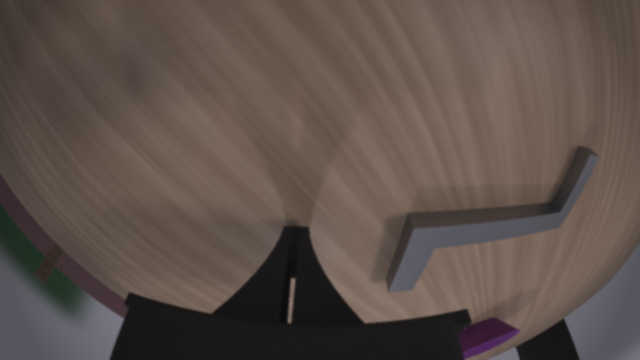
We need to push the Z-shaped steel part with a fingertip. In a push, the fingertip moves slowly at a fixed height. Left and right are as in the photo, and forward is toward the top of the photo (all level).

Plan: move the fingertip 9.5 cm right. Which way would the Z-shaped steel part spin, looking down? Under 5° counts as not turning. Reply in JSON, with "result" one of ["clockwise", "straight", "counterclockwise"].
{"result": "straight"}

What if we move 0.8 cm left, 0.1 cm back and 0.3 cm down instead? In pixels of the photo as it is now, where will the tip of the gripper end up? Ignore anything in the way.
(281, 230)

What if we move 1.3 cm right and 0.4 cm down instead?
(324, 229)
